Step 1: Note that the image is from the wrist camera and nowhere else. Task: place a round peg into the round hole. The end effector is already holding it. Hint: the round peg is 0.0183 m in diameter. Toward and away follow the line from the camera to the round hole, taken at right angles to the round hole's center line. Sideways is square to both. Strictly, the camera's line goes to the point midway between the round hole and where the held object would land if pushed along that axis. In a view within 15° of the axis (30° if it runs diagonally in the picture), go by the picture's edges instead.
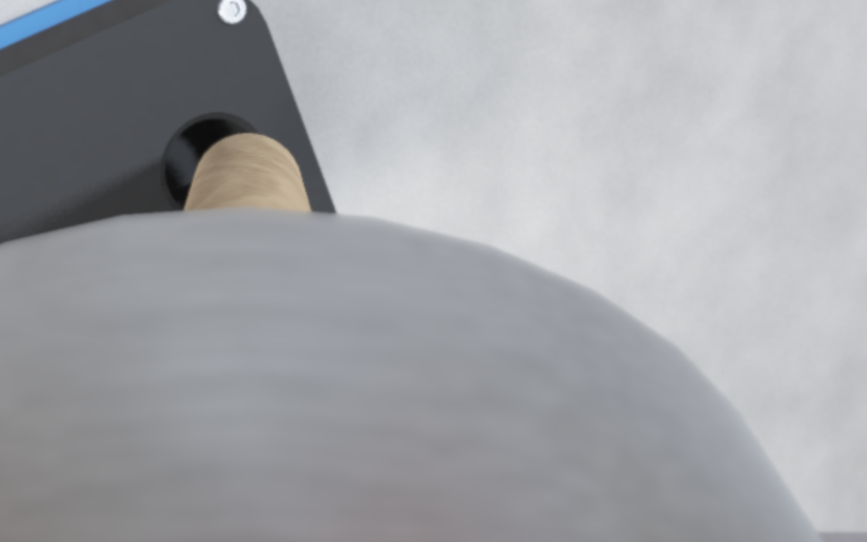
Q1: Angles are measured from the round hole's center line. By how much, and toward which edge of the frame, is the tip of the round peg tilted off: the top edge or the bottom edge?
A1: 10° toward the top edge
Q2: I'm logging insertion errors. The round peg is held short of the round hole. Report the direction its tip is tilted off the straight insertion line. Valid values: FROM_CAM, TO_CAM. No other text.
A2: FROM_CAM
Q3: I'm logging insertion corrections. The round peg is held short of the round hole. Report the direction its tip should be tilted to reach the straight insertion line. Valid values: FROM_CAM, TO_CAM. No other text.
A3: TO_CAM
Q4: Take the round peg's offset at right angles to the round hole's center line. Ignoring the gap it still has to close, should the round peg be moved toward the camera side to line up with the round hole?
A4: Yes
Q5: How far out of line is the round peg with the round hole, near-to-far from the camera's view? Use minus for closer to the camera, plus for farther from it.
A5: +0.9 mm
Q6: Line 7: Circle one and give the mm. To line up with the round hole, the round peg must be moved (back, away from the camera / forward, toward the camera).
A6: Forward, toward the camera, 0.9 mm
